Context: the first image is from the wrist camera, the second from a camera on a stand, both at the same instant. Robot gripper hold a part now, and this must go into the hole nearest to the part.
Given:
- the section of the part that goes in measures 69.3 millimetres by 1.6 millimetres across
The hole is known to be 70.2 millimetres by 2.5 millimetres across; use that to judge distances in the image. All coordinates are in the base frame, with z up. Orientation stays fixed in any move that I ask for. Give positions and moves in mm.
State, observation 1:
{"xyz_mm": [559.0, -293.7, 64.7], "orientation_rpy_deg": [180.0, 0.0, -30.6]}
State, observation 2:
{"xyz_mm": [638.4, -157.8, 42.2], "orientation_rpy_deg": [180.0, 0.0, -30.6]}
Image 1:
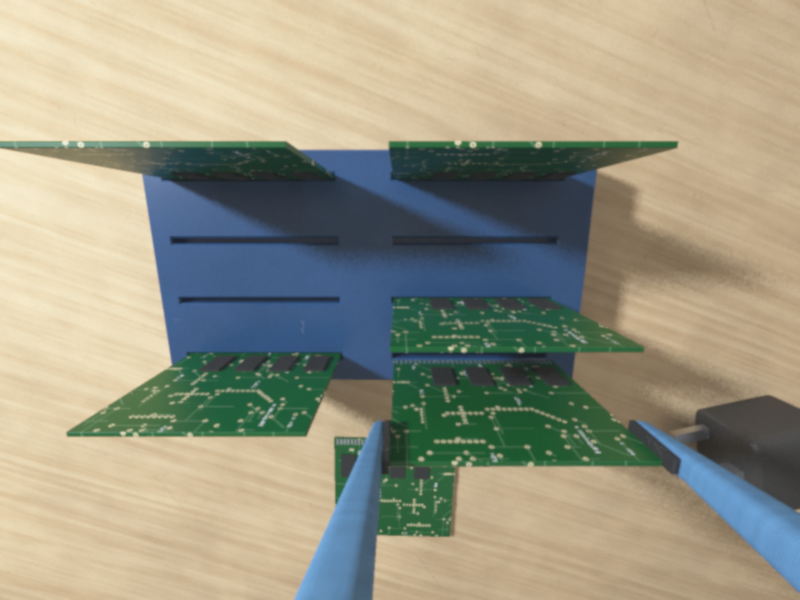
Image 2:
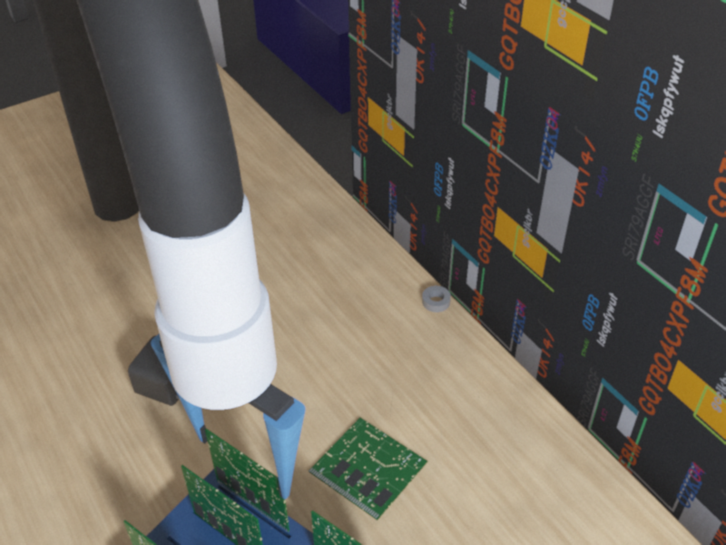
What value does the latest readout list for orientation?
[180.0, 0.0, -30.6]

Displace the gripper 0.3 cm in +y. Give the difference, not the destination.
[0.0, 3.0, 0.0]

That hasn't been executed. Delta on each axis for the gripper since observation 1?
[79.4, 135.9, -22.5]
